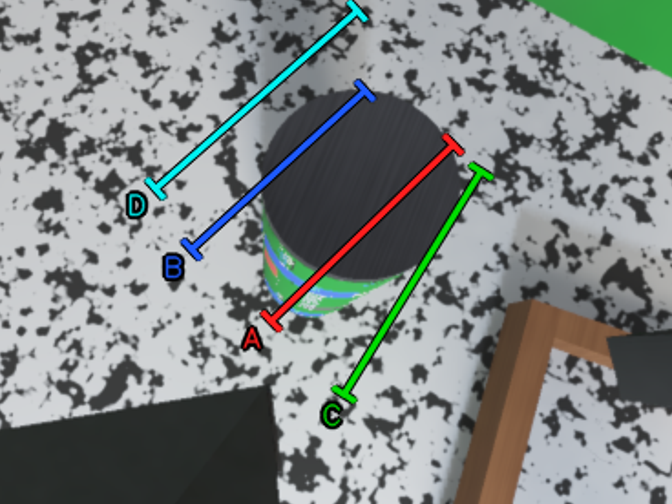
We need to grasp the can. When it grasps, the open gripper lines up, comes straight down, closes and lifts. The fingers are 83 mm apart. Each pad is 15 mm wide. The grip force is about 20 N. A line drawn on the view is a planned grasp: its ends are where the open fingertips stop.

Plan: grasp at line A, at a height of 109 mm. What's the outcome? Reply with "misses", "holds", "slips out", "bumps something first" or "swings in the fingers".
holds
